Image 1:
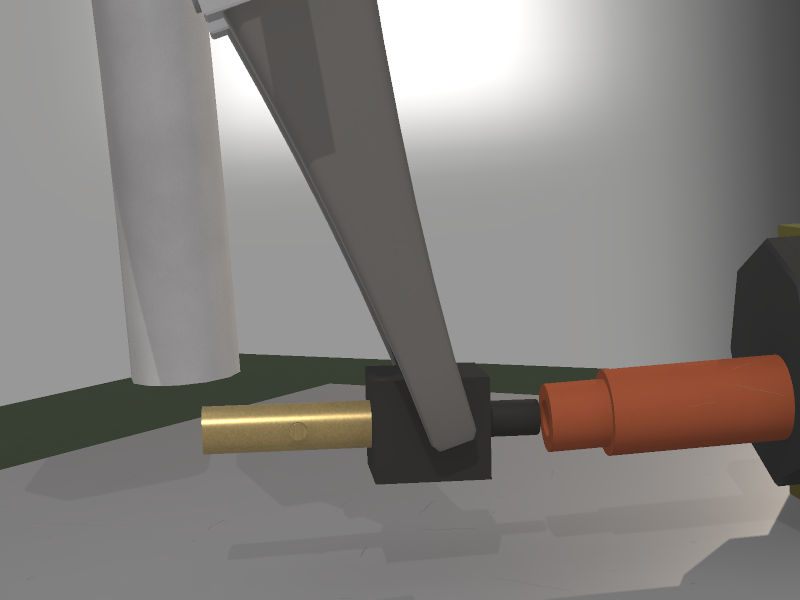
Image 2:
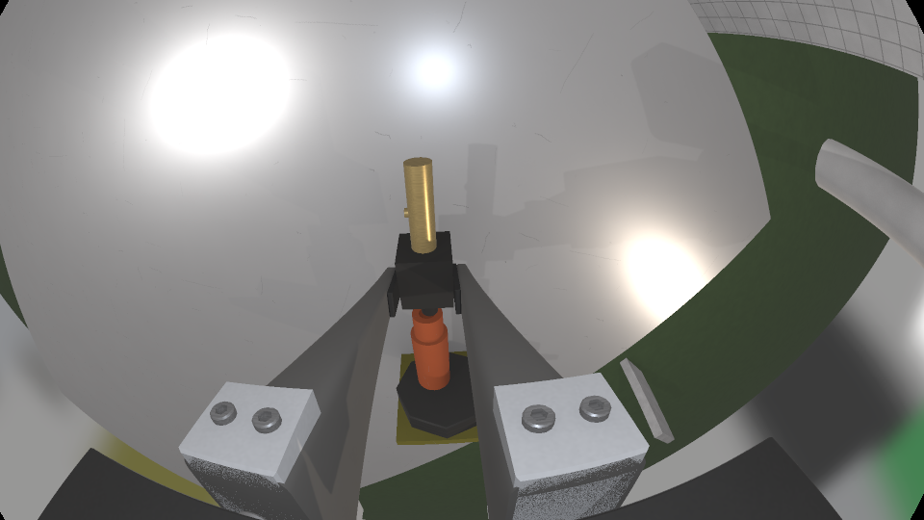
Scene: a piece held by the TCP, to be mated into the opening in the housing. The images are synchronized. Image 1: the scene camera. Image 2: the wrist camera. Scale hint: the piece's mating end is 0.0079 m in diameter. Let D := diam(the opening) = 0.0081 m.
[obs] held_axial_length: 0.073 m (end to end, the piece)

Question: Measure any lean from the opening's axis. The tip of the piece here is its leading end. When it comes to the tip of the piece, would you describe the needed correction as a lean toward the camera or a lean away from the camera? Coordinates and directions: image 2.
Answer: Toward
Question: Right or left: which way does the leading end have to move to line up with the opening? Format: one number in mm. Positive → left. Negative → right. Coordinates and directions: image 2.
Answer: 1.4
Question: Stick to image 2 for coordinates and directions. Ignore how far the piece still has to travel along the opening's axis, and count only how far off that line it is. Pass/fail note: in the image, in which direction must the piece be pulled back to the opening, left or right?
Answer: Left
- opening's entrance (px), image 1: (545, 418)
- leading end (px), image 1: (537, 416)
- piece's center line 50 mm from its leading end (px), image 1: (308, 426)
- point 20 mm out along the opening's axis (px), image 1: (454, 426)
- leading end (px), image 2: (429, 310)
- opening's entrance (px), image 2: (427, 312)
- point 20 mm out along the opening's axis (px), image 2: (423, 279)
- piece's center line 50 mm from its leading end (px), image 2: (421, 217)
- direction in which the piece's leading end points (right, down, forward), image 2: [0.01, 0.80, 0.60]
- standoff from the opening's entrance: 1.5 mm
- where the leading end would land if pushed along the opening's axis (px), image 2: (430, 312)
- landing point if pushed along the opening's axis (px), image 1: (544, 416)
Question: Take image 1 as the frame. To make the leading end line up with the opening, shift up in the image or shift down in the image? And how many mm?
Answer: down, 0.4 mm
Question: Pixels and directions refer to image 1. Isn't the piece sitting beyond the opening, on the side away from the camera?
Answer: Yes
